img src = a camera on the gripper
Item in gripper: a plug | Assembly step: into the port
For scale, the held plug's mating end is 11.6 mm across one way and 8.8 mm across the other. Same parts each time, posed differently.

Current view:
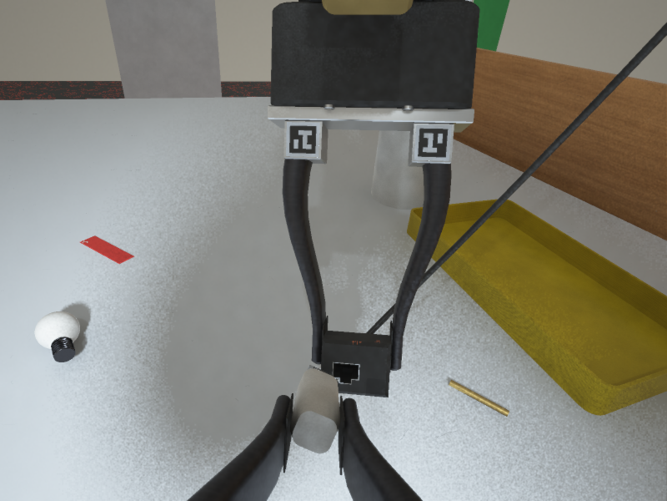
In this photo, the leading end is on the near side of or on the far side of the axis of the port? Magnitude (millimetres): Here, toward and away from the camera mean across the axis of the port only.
far side, 6.0 mm
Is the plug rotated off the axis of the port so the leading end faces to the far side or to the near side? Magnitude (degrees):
far side, 3°

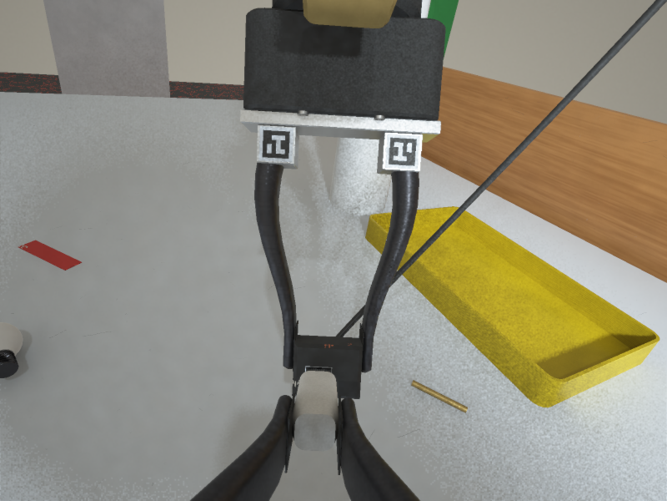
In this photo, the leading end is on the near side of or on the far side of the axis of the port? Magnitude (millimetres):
0.0 mm
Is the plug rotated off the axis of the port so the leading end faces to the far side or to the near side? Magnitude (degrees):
0°

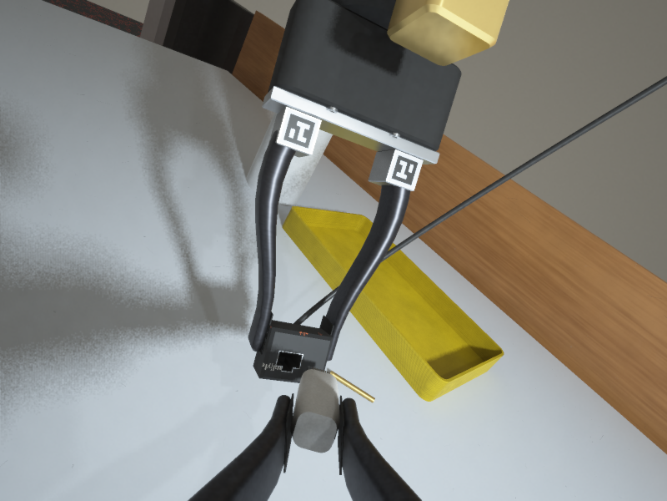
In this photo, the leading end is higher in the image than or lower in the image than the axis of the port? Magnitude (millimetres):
lower, 4.6 mm
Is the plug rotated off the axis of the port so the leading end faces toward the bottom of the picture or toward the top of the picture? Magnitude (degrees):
down, 4°

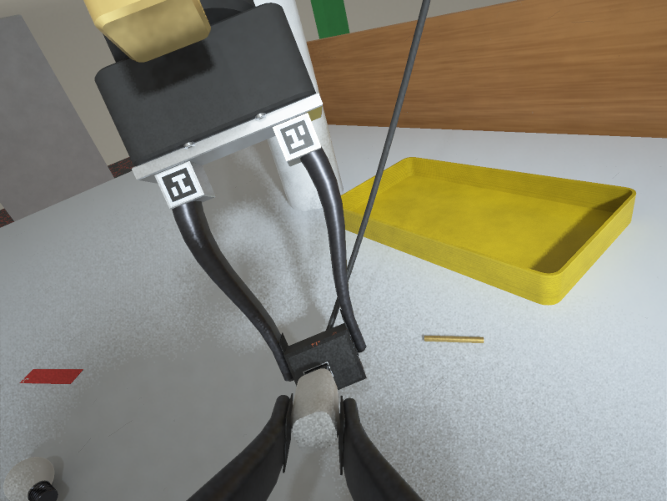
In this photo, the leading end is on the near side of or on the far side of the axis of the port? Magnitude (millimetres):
far side, 0.1 mm
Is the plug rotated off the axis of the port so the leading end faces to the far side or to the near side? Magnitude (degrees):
0°

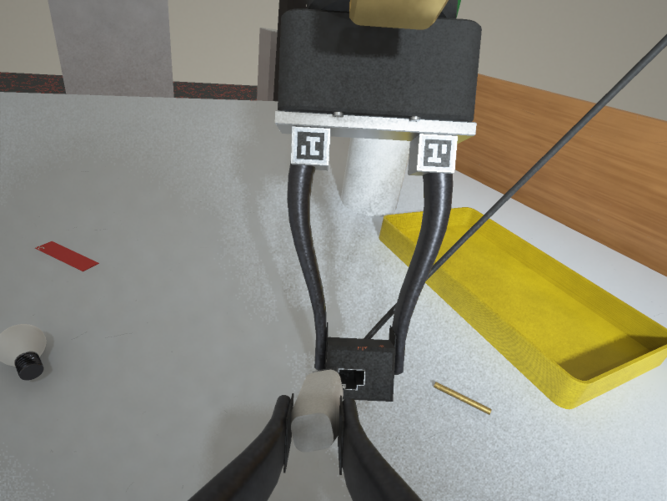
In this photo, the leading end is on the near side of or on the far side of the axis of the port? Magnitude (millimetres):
near side, 2.2 mm

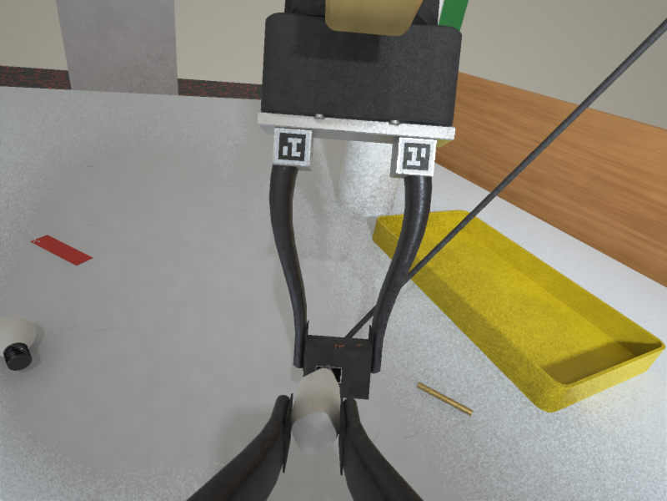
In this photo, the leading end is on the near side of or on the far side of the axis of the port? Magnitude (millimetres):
near side, 0.7 mm
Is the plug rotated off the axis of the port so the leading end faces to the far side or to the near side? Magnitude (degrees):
0°

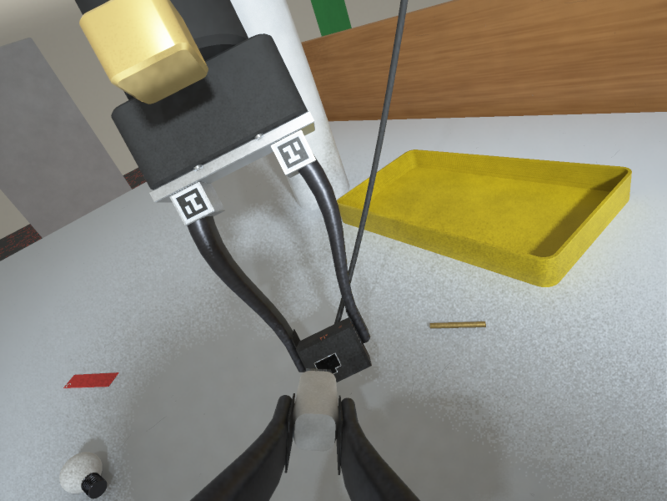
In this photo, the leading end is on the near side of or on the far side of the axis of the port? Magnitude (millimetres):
near side, 1.2 mm
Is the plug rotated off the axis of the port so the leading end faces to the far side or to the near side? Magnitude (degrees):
far side, 2°

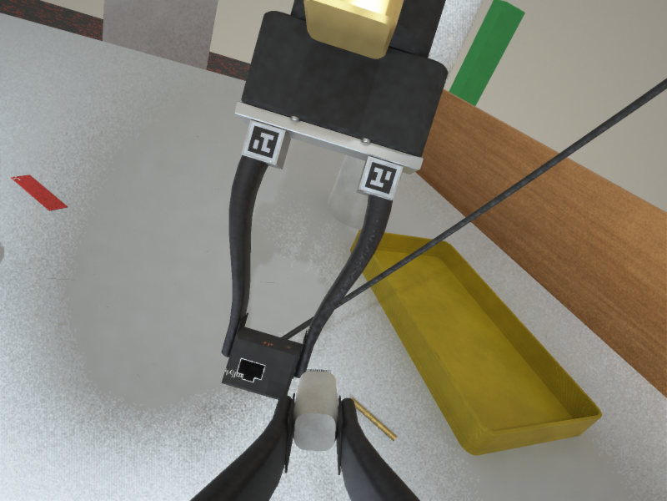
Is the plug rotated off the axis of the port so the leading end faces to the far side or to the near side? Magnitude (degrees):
0°
